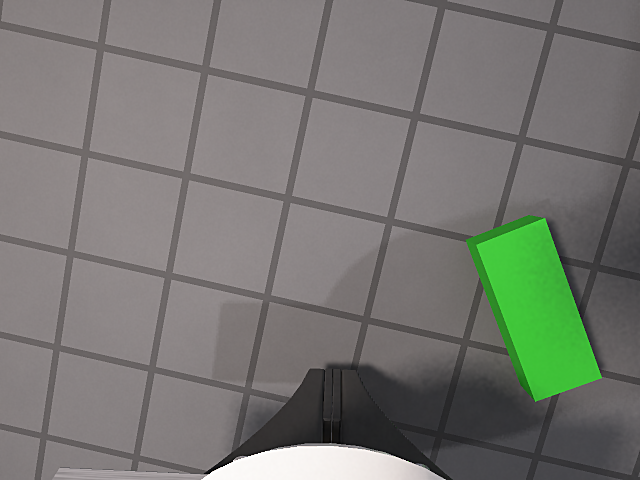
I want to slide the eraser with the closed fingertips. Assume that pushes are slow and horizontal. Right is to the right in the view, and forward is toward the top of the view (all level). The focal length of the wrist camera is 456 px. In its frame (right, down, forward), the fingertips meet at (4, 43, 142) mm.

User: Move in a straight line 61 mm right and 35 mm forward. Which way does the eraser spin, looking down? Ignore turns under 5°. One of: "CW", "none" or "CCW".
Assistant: CW

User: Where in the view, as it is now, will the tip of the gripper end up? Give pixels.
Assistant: (539, 272)

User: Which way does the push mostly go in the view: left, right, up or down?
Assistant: right

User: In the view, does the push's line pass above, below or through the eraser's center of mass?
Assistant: Above it

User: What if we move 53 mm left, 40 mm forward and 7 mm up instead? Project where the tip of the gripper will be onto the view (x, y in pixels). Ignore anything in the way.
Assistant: (150, 257)

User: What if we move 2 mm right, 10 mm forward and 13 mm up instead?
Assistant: (339, 366)

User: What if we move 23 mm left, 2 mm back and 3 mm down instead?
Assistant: (259, 382)

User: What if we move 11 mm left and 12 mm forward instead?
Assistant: (297, 342)
